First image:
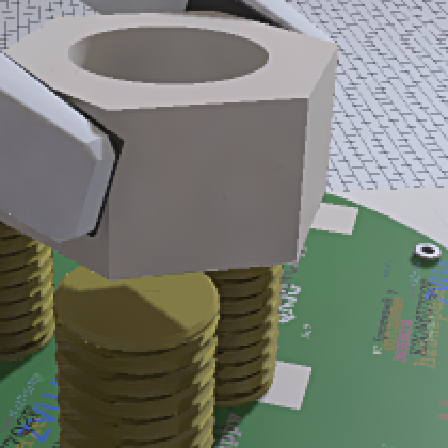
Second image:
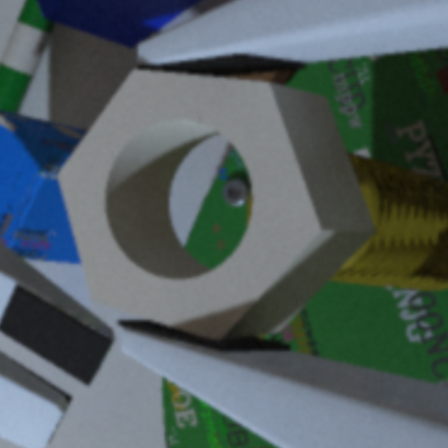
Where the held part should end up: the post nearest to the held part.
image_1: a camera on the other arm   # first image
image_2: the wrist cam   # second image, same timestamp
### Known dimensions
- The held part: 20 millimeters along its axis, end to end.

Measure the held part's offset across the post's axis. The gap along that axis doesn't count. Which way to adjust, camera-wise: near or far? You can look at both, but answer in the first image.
Far.
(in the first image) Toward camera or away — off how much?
2.5 mm toward the camera.
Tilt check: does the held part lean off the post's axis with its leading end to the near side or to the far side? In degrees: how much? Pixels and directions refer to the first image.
near side, 5°
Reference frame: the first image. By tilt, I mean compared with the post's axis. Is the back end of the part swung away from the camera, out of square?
Yes
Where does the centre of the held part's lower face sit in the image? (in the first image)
(165, 204)
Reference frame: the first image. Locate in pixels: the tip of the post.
(136, 293)
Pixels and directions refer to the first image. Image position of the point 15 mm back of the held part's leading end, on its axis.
(167, 94)
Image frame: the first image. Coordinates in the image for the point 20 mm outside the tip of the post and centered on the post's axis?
(136, 165)
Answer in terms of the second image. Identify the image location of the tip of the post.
(307, 210)
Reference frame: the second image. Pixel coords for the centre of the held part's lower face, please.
(236, 203)
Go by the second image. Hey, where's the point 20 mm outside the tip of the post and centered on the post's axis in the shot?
(249, 198)
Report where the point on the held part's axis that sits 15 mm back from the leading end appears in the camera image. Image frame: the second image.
(191, 200)
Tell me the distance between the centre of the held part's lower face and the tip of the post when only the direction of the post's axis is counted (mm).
15.7 mm
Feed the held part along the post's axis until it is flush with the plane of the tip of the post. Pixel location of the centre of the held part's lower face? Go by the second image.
(281, 211)
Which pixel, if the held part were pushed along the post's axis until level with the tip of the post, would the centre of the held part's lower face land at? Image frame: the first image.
(164, 304)
